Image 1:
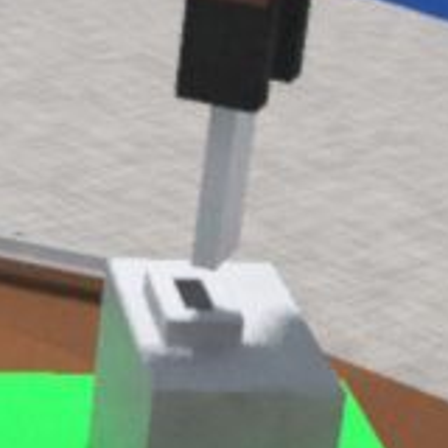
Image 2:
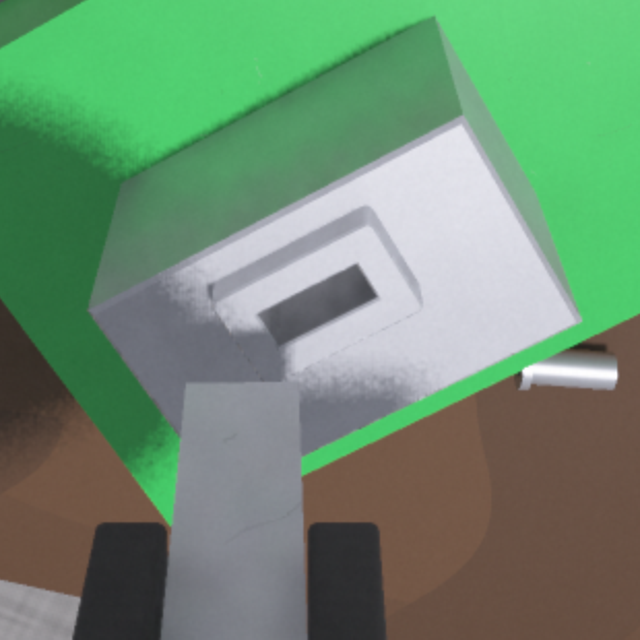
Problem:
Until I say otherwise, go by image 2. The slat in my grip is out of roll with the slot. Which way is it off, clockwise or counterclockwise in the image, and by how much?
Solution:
Clockwise, by 29.8°.
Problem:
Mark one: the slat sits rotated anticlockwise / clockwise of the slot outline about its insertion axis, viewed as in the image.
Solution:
clockwise
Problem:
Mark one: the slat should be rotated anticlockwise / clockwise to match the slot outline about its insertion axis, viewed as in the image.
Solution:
anticlockwise
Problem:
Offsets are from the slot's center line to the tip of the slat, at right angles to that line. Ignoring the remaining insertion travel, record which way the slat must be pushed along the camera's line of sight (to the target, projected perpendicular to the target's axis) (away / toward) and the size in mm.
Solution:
Toward, 6.7 mm
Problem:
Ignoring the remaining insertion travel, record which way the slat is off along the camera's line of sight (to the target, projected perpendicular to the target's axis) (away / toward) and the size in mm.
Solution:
Away, 6.7 mm
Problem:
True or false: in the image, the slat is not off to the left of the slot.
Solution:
False
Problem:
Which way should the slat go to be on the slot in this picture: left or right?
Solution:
right
